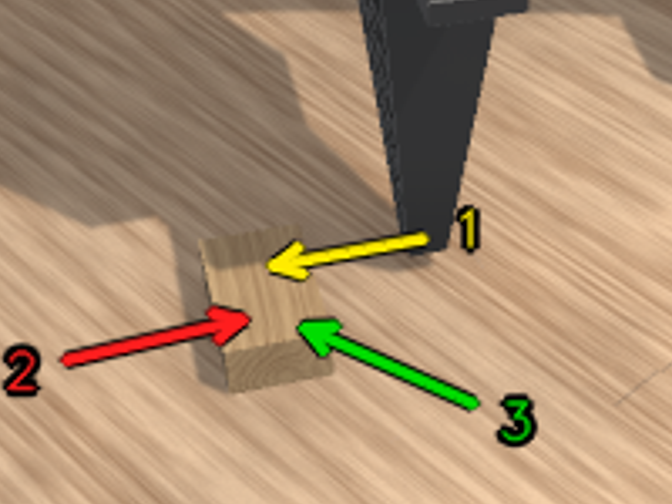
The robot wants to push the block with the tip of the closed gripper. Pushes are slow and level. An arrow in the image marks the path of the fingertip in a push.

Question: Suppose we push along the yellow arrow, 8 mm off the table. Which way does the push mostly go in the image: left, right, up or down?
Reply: left

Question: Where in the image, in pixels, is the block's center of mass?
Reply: [265, 306]

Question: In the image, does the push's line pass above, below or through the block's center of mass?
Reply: Above it

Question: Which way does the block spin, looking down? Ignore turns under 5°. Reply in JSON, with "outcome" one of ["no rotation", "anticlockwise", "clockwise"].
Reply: {"outcome": "anticlockwise"}
